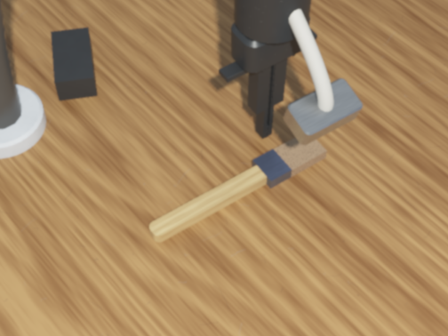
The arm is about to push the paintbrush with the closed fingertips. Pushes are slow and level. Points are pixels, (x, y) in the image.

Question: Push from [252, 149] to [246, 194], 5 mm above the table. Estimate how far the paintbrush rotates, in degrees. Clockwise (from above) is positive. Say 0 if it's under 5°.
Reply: 0
